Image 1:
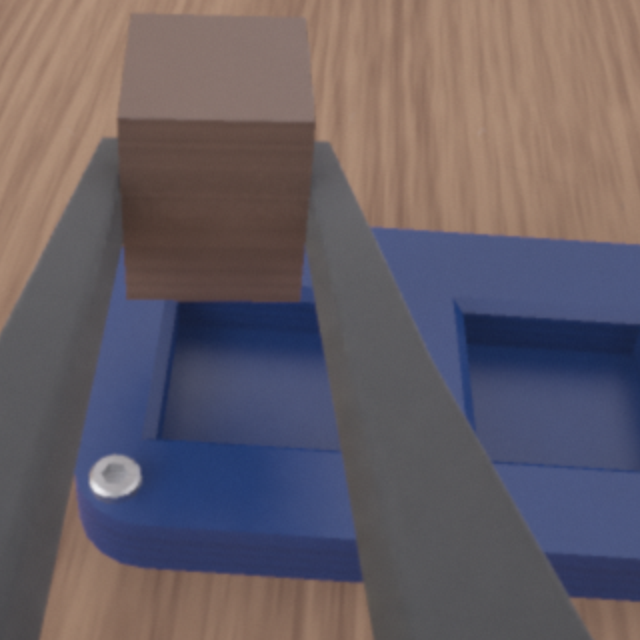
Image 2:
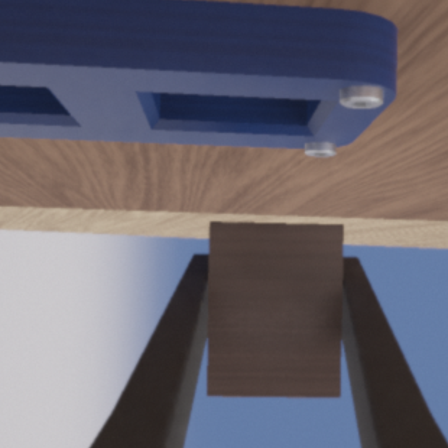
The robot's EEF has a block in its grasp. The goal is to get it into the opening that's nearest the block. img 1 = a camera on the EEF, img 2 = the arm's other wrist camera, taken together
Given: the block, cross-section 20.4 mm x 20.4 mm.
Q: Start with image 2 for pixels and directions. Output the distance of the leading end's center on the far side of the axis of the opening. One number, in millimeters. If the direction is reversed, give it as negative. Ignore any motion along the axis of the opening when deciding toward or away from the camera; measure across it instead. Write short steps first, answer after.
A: Image 2: leading end at x=276, y=227, opening at x=236, y=116
Image 1: leading end at x=214, y=243, opening at x=263, y=359
Let g be the gap along the axis, d the offset away from image 2's camera, and s the offset to the right in image 2
s ≈ 6.9 mm
In image 2 it looks 17.5 mm out along the axis: 0.98 g + 0.2 d - 0.01 s = 17.5
In image 1 it looks 14.0 mm out along the axis: 0.67 g + 0.75 d - 0.03 s = 14.0
Solving: g = 17.2 mm, d = 3.6 mm
So: 3.6

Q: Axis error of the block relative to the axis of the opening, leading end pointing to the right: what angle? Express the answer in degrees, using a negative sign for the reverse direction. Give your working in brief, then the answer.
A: Leading end at x=276, y=227
20 mm back along its center line: x=274, y=348
If it were straight, that would be at x=274, y=348
The difference has a component of 0.0 px to the left
At about 6.07 px/mm, that's 0.0 / 6.07 = 0.0 mm
Its tail end leans asin(0.0 / 20) = 0° that way
So: 0

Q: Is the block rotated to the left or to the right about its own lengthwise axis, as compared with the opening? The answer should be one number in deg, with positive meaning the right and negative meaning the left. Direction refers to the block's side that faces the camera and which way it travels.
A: -4

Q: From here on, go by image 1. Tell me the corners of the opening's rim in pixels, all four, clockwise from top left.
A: x=178, y=285, x=359, y=297, x=361, y=444, x=155, y=430

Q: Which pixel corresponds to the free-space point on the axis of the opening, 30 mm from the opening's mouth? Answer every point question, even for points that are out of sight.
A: x=274, y=184

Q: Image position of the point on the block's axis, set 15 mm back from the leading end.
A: x=216, y=148

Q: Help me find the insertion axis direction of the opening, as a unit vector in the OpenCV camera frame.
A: [-0.05, 0.76, 0.65]

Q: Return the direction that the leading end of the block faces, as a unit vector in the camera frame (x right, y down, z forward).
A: [-0.05, 0.76, 0.65]

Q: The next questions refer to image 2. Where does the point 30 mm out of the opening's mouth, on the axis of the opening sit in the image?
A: x=232, y=305

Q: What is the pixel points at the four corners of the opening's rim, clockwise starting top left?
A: x=147, y=94, x=326, y=102, x=306, y=134, x=159, y=128

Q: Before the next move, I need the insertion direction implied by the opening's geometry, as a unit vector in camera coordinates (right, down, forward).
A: [0.02, -1.00, -0.02]

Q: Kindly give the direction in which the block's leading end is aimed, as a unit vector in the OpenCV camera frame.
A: [0.02, -1.00, -0.02]

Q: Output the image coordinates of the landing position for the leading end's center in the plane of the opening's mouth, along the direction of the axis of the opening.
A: x=278, y=122

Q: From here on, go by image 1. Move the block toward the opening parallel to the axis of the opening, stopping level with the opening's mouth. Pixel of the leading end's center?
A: x=213, y=336
